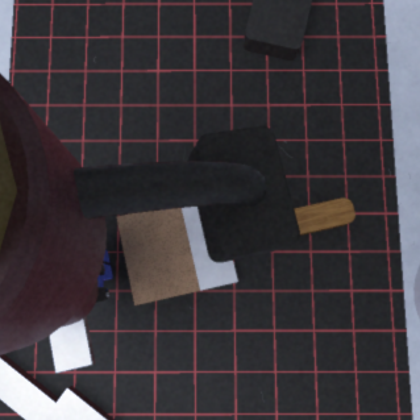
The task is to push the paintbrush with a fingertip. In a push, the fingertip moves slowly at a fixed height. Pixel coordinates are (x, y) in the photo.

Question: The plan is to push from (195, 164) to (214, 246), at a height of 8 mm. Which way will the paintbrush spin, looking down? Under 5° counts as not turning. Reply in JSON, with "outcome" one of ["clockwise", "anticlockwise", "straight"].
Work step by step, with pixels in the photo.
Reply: In the photo, it goes mostly down.
The center of mass is at (213, 241).
The push's line passes through the center of mass.
Pushing down, through the center of mass, slides it with almost no turn.
Answer: {"outcome": "straight"}
